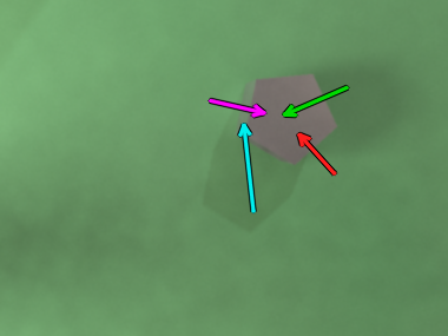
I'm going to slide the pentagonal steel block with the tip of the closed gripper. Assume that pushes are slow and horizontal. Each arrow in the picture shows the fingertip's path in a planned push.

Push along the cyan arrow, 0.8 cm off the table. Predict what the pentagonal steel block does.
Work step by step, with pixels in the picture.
The push goes from (253, 211) to (243, 125).
In the picture, it goes mostly up.
The center of mass is at (282, 116).
The push's line passes left of the center of mass.
Pushing up, left of the center of mass, turns it clockwise.
Answer: It slides, and turns clockwise by about 35° (seen from above).
